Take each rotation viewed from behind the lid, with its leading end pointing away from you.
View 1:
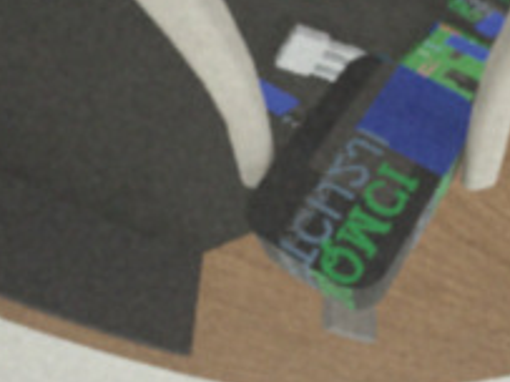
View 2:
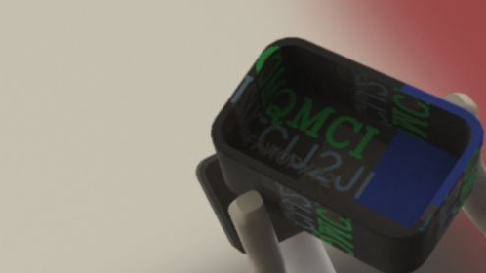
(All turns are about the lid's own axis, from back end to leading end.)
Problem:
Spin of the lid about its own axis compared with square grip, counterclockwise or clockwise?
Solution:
clockwise
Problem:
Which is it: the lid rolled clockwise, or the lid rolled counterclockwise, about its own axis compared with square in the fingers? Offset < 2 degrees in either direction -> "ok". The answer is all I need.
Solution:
clockwise
